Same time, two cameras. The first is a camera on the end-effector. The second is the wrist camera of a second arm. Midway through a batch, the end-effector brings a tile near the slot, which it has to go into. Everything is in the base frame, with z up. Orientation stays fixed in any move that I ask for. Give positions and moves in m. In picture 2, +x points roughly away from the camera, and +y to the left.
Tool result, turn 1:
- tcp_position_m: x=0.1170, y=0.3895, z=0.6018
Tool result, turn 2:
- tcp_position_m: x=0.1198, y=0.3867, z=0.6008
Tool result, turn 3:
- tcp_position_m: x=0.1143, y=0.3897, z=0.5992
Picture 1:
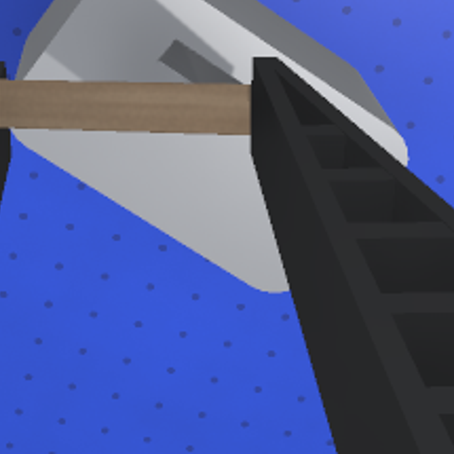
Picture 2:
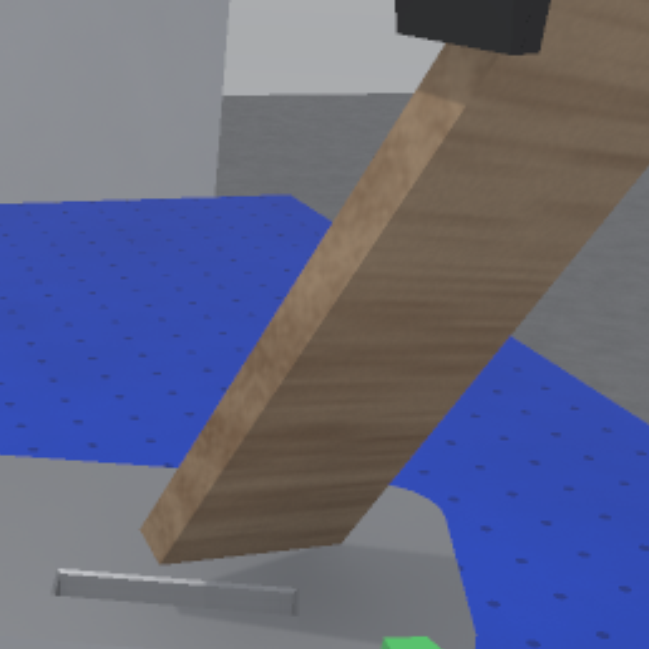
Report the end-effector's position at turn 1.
x=0.1170, y=0.3895, z=0.6018

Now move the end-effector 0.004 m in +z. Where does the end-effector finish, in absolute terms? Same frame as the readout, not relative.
x=0.1143, y=0.3897, z=0.6032

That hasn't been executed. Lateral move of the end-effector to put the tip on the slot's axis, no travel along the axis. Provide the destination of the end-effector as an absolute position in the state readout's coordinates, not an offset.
x=0.1105, y=0.3994, z=0.5992
